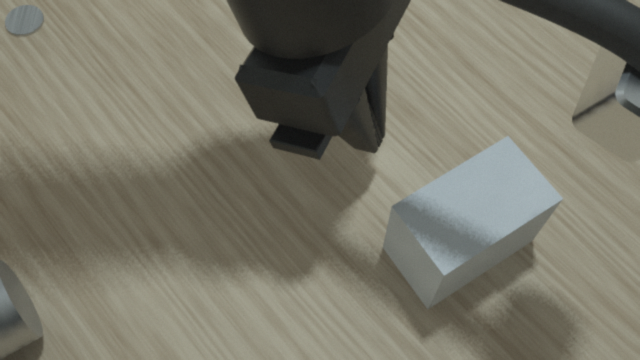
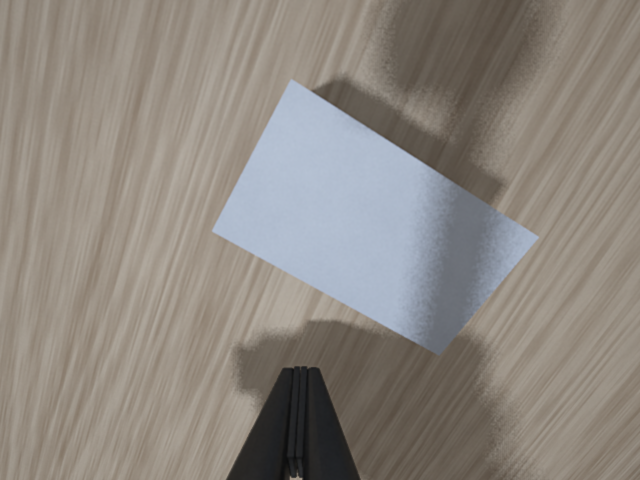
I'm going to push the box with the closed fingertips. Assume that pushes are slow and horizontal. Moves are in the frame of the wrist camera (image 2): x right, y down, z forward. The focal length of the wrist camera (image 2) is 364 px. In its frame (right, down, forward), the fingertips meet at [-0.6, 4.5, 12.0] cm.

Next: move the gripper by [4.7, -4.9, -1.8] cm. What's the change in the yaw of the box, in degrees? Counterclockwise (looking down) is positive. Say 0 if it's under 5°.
45
